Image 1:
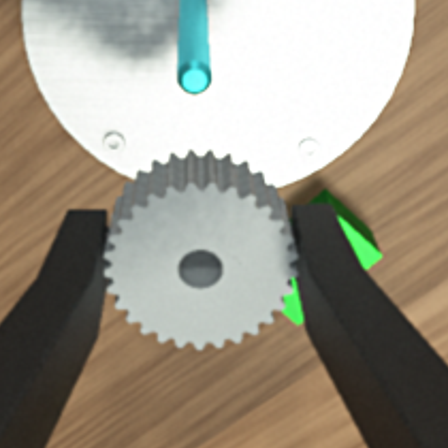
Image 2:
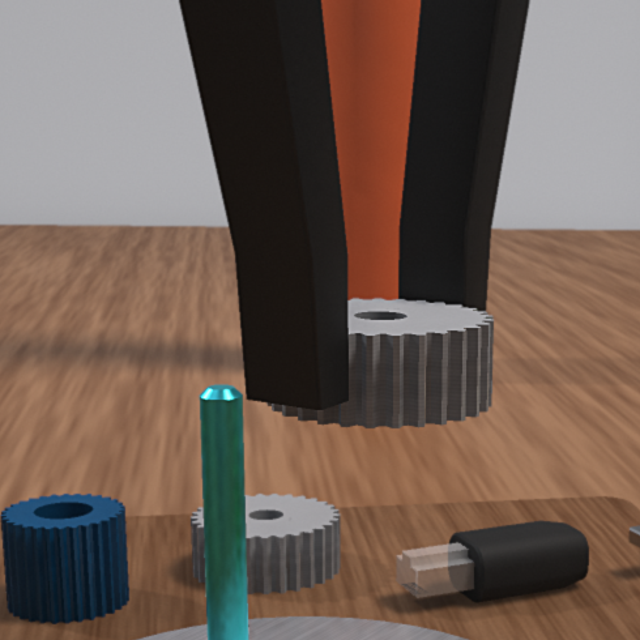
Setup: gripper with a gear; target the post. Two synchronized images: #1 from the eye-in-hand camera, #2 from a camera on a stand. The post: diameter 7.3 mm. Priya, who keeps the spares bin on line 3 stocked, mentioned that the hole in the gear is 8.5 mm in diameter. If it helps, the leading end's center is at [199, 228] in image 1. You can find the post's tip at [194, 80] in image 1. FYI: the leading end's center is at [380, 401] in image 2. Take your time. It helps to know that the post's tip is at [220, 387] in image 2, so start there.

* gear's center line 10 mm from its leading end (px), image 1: [200, 256]
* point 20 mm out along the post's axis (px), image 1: [195, 124]
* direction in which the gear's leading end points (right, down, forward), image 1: [0.00, -0.31, 0.95]
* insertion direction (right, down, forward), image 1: [0.00, -0.31, 0.95]
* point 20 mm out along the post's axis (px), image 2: [217, 270]
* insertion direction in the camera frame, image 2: [-0.03, 0.96, 0.27]
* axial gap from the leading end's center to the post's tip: 1.4 mm
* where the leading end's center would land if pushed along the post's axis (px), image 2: [380, 409]
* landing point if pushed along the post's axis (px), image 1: [199, 224]
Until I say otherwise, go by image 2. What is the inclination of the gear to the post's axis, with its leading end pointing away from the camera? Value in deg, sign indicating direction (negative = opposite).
0
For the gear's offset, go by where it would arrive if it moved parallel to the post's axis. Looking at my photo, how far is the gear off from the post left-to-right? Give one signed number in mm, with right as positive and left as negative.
+26.2 mm
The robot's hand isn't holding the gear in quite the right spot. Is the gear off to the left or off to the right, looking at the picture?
It's off to the right.
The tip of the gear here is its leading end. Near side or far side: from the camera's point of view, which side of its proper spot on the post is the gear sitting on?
Near side
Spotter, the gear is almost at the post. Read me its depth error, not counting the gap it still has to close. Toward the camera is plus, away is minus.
+17.6 mm
